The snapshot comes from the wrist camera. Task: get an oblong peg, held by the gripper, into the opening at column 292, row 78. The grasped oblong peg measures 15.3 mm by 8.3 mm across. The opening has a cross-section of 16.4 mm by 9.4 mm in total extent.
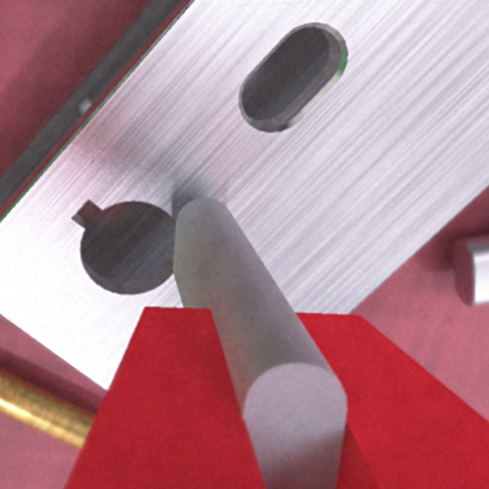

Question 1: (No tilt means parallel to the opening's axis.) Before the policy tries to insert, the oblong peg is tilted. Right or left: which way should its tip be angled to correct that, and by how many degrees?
Left, 5 degrees

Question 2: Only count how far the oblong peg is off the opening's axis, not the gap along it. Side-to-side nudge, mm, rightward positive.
12.5 mm

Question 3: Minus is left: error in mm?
-12.5 mm

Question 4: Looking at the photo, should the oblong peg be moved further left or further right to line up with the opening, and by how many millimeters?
Further right, 12.5 mm

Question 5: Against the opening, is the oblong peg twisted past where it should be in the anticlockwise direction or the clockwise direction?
anticlockwise

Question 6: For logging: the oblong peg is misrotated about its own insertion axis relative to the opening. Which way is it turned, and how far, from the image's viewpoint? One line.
counterclockwise 39 degrees

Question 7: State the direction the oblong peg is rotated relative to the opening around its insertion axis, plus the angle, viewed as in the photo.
counterclockwise, 39°

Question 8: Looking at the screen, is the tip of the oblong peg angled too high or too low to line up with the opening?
Too low

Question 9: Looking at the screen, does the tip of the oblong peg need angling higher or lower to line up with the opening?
Higher

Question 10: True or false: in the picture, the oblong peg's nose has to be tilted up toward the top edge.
True

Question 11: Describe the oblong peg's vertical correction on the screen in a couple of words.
Move it up
